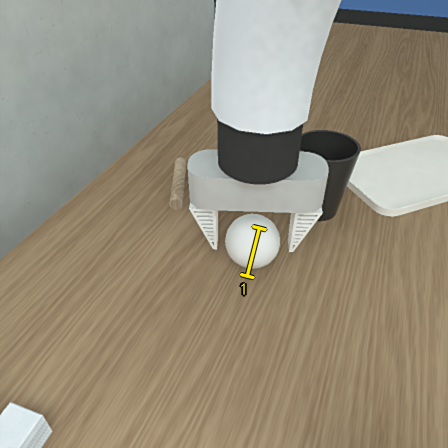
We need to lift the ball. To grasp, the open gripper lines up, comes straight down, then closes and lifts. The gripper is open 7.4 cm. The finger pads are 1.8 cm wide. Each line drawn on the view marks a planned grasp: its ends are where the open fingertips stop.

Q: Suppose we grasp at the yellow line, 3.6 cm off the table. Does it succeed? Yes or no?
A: No

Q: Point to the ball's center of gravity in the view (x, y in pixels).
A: [252, 241]
